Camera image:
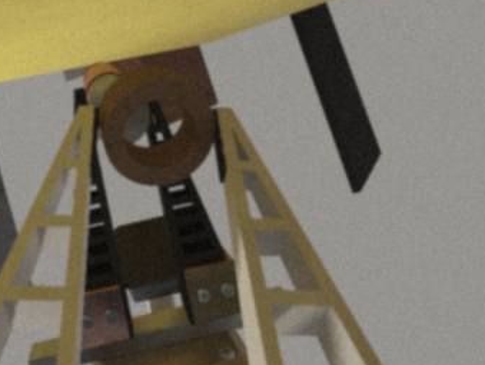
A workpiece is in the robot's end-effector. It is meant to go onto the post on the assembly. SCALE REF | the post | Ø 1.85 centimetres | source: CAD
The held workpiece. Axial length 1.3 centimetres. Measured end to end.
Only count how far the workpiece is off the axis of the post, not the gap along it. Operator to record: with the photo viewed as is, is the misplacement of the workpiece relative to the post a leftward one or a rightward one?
Rightward

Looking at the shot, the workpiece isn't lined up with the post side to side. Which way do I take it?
Left

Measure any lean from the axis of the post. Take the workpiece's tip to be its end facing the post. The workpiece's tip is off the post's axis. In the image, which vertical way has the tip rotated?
Up

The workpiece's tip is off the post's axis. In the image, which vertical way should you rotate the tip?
Down

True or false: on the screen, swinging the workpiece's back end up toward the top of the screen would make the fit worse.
False

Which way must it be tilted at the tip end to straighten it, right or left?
right

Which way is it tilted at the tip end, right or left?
left

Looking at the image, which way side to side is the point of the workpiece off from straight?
Left

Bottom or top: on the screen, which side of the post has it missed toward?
top
